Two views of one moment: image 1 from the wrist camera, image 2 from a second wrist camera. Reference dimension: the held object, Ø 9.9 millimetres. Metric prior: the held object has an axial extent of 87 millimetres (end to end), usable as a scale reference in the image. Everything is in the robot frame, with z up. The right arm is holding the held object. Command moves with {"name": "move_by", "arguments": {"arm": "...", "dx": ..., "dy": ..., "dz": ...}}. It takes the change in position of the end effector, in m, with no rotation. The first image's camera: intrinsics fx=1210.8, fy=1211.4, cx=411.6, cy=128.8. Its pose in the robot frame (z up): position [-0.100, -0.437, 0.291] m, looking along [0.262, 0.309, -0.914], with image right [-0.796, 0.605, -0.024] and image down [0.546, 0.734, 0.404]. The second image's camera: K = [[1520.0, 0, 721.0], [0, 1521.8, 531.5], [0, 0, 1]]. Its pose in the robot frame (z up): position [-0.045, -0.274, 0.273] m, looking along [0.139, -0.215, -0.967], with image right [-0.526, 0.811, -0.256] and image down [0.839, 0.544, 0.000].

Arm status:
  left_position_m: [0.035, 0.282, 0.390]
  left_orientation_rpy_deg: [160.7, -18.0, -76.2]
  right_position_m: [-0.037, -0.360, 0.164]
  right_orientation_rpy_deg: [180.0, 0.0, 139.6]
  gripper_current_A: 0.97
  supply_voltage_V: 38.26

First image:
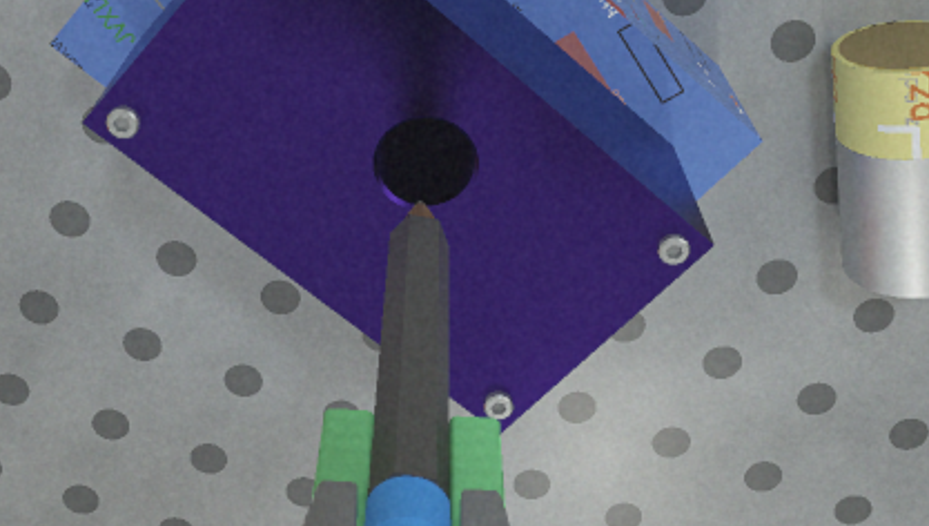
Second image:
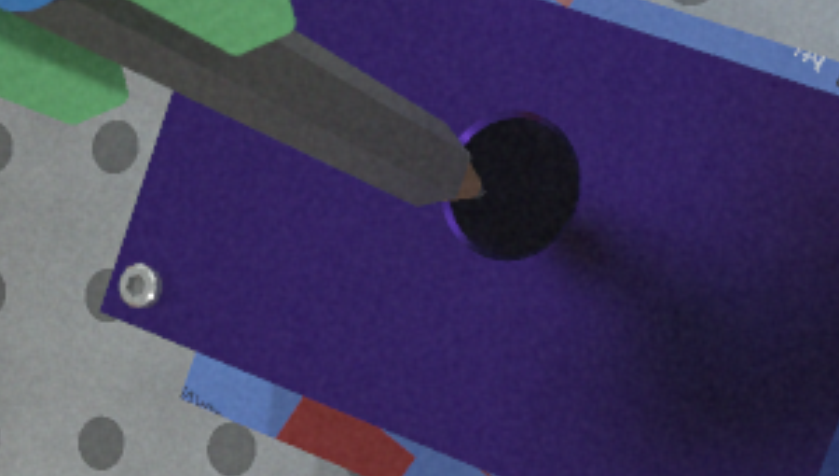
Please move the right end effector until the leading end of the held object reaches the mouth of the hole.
{"name": "move_by", "arguments": {"arm": "right", "dx": -0.002, "dy": -0.002, "dz": -0.010}}
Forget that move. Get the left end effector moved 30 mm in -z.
{"name": "move_by", "arguments": {"arm": "left", "dx": 0.000, "dy": 0.000, "dz": -0.030}}
